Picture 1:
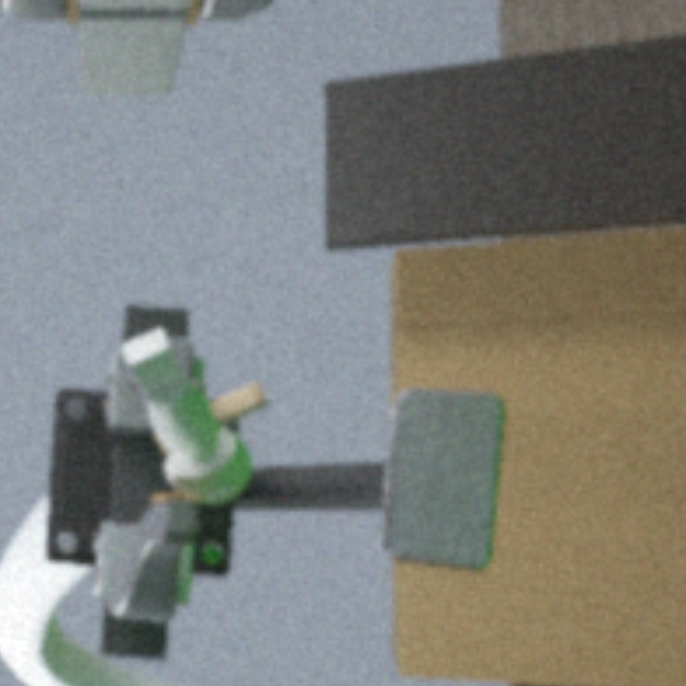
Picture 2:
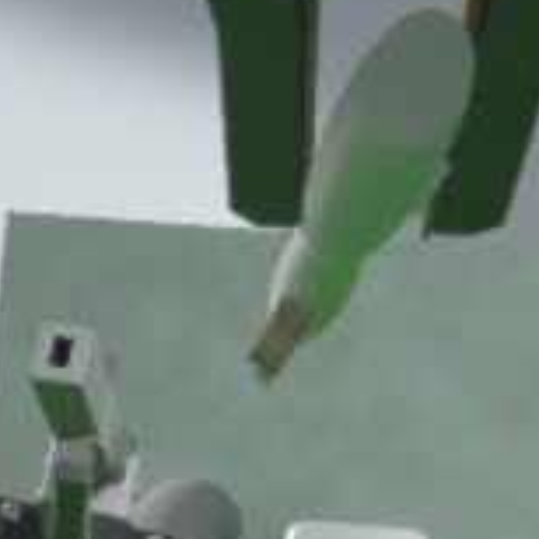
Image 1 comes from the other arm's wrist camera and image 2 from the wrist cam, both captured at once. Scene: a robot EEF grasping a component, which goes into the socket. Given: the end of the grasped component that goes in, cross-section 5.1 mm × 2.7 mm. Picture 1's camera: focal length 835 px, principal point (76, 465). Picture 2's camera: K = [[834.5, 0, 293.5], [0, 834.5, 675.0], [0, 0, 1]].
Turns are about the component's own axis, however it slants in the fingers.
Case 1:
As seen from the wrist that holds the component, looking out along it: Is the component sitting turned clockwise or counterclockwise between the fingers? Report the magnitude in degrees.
28° clockwise
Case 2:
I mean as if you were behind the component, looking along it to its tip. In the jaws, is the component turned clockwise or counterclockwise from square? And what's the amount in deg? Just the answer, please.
28° clockwise
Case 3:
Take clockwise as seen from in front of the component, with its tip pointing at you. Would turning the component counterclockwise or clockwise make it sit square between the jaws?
clockwise
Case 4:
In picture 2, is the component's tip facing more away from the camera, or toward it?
away
